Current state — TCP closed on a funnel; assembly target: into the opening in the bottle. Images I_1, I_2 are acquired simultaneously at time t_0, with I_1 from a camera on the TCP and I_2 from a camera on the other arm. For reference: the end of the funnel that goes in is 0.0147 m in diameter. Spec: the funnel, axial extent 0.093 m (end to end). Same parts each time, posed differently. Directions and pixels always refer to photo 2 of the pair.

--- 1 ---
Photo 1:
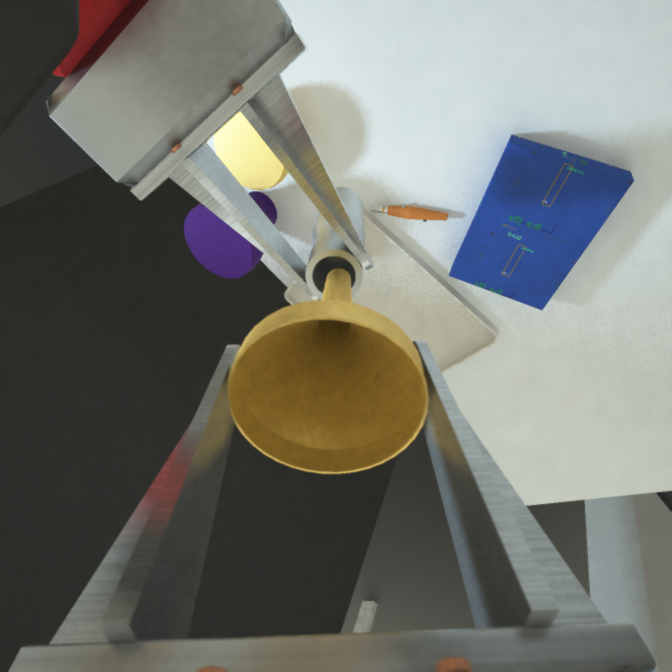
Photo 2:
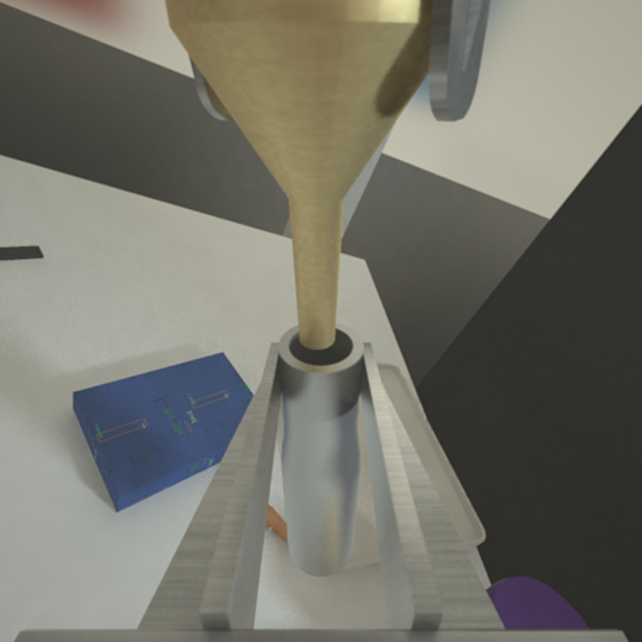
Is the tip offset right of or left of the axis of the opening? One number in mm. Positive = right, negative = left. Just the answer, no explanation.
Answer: -1.3
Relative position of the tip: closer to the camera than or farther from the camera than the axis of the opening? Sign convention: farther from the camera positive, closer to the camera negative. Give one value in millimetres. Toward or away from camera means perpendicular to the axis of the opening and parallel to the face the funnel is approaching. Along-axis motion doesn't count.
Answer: 2.2
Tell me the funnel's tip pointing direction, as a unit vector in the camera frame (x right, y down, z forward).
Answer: [0.00, 0.82, 0.57]
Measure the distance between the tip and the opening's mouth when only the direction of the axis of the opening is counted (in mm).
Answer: 0.9

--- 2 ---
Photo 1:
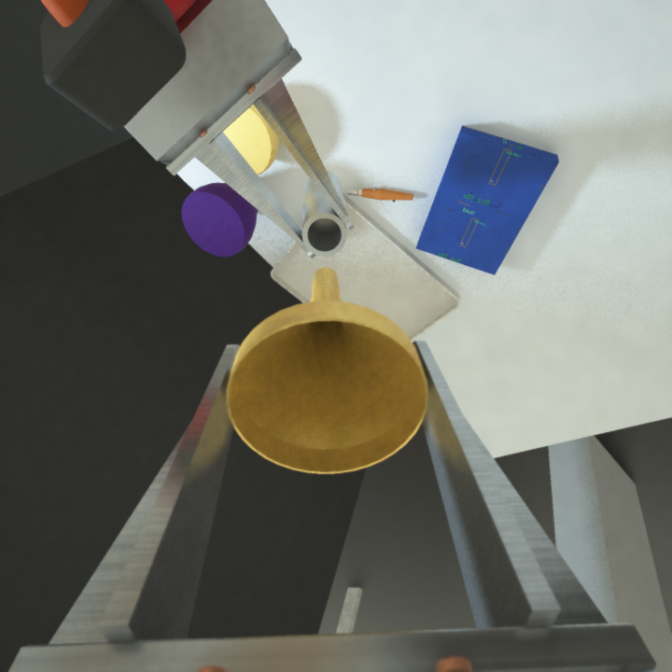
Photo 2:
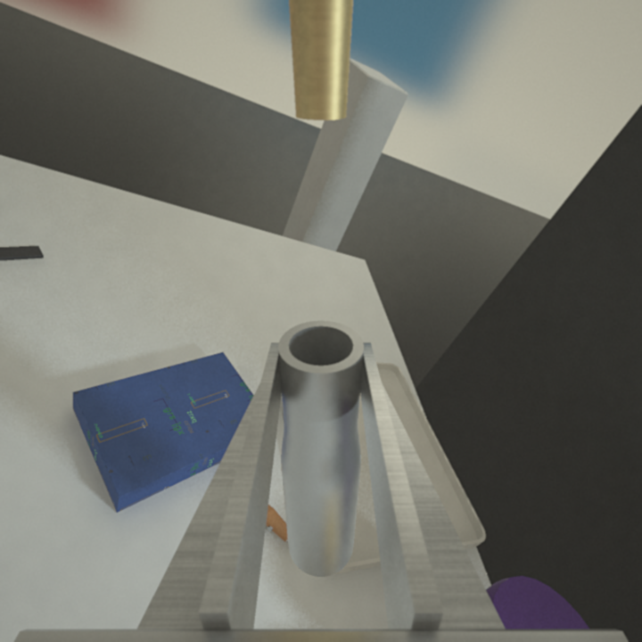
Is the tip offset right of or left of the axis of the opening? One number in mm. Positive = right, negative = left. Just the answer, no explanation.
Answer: 0.0
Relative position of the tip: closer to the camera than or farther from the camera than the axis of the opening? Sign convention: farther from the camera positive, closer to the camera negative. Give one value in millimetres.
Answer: 0.0
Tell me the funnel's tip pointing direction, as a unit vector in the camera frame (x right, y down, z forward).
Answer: [0.00, 0.83, 0.56]
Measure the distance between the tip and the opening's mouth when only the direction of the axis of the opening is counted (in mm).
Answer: 67.0

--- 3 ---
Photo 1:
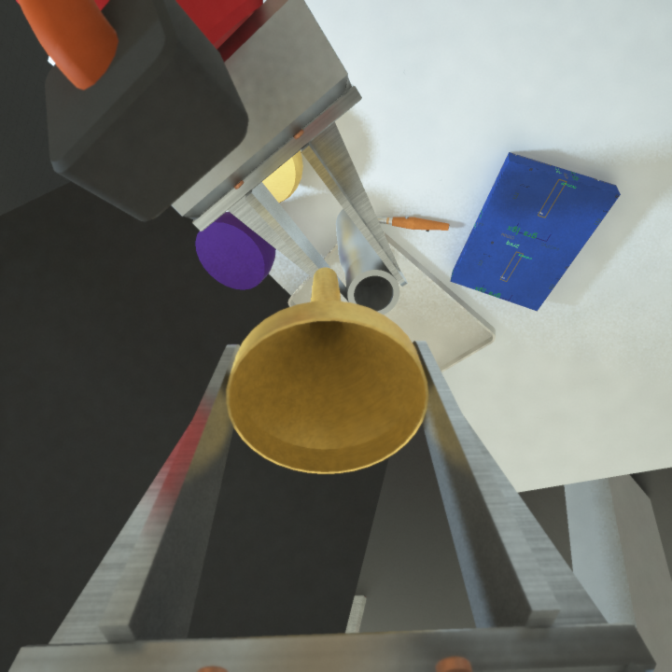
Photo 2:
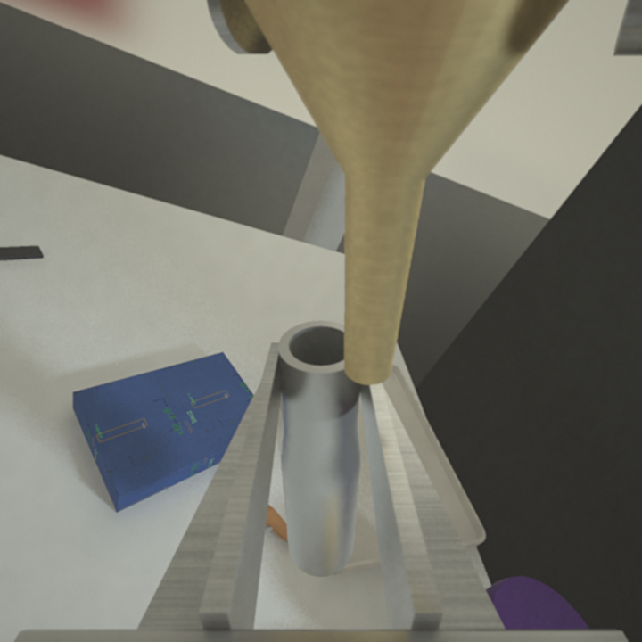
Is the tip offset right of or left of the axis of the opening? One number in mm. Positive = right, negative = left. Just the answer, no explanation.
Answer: 13.5
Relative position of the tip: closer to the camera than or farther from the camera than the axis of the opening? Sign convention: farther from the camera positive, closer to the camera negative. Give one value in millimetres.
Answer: -26.8
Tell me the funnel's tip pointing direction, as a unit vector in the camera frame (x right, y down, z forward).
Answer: [0.00, 0.83, 0.56]
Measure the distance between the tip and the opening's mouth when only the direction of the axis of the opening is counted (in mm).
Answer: 13.8
